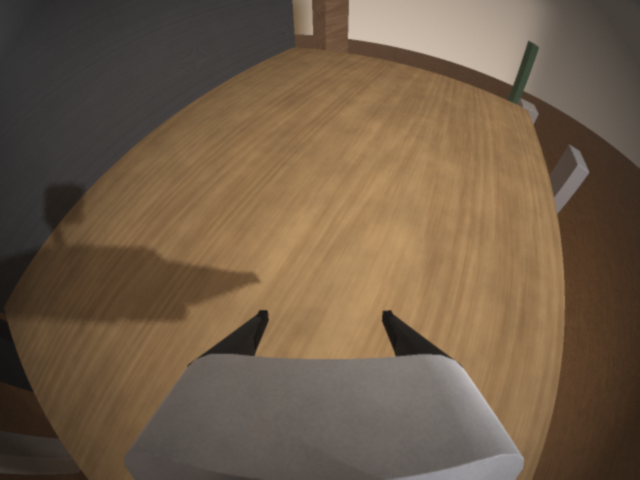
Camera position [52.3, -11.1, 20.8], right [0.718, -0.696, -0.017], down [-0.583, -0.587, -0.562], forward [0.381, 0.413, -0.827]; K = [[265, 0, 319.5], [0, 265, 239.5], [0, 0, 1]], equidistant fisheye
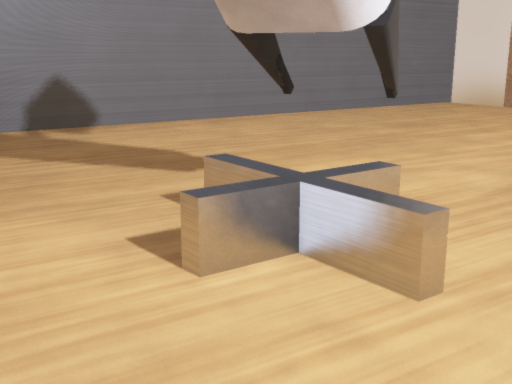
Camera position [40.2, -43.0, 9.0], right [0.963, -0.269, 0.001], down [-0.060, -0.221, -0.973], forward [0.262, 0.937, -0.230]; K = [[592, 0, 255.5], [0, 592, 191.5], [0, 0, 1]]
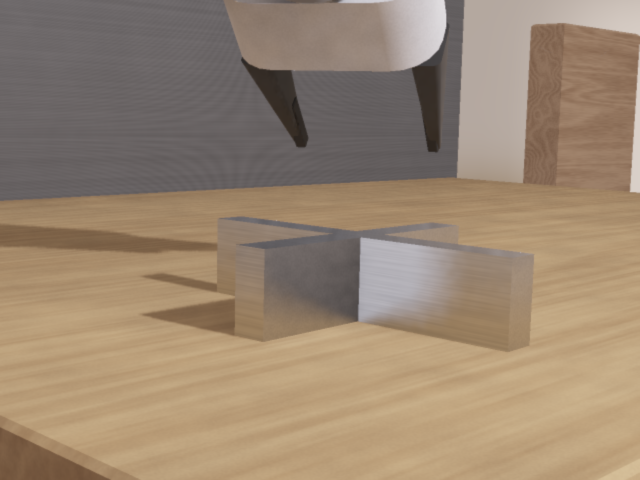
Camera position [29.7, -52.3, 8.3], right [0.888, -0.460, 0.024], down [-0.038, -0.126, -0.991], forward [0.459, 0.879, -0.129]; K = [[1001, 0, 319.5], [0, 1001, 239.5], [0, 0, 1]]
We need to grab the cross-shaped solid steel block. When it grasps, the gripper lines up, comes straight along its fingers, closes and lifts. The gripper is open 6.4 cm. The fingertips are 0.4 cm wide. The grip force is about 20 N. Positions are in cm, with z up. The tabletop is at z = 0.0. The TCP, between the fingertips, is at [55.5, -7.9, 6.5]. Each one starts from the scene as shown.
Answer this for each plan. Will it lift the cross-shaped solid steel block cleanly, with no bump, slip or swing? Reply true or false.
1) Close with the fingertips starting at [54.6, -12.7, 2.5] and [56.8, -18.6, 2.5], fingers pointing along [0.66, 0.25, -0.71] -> false
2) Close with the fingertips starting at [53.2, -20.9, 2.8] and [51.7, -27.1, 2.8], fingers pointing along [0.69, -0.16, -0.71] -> false
